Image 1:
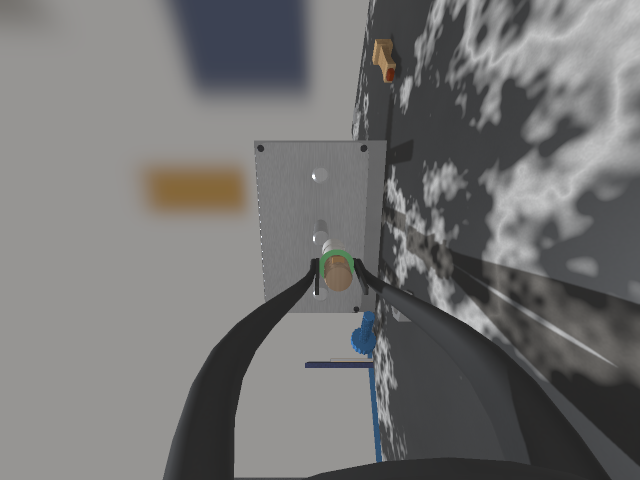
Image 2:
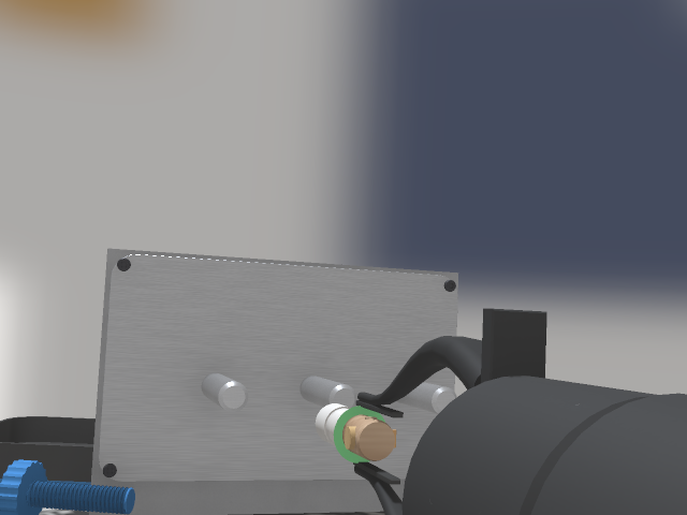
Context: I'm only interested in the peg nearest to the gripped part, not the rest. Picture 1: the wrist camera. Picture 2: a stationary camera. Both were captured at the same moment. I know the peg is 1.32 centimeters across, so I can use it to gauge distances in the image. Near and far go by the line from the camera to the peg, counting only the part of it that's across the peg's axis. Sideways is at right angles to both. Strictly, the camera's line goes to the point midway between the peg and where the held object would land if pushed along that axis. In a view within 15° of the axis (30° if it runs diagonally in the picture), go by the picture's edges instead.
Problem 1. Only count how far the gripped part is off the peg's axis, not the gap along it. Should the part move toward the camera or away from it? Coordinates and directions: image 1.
toward
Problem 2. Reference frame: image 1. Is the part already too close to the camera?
No
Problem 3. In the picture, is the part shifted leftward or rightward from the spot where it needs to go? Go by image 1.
It's shifted rightward.
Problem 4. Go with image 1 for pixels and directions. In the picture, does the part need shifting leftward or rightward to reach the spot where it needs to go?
It needs shifting leftward.
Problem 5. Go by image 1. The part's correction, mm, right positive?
-9.1 mm
